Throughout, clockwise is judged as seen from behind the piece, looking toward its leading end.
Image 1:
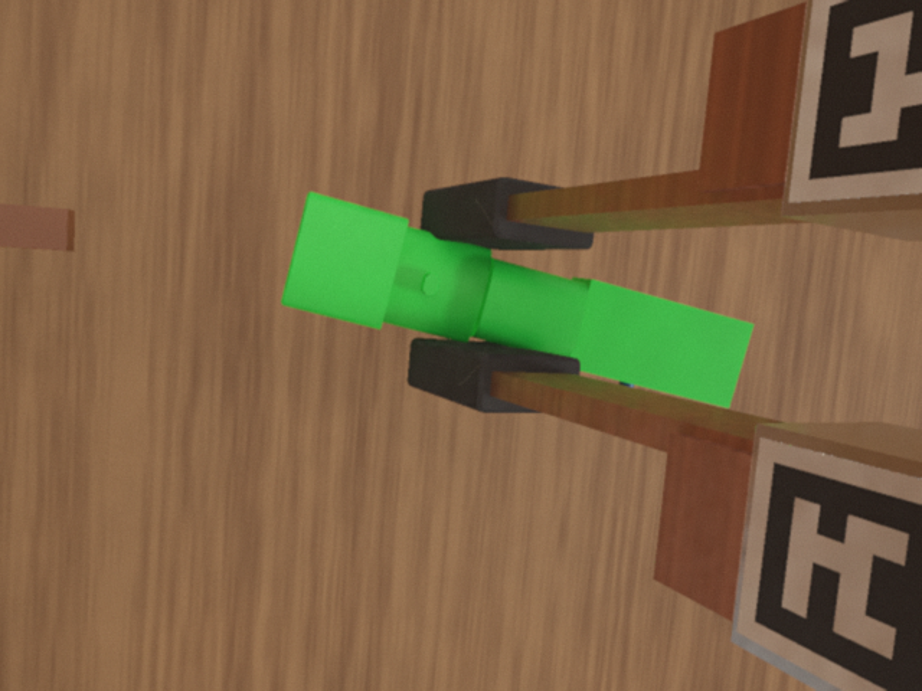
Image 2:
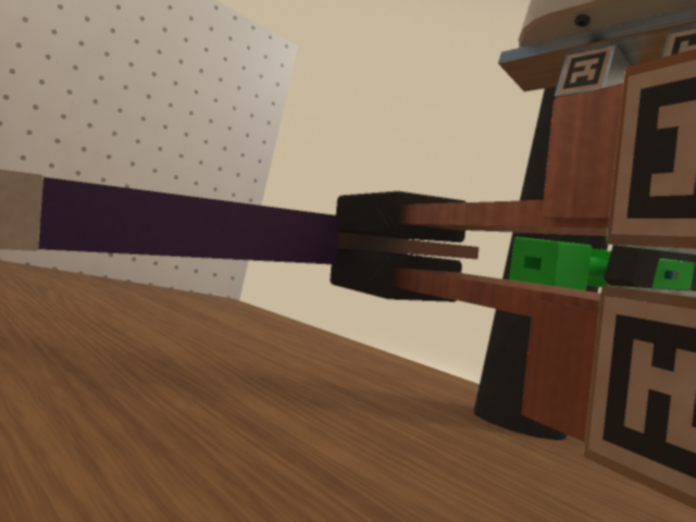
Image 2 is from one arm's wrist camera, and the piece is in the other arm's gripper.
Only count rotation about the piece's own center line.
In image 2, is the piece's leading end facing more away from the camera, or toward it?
toward
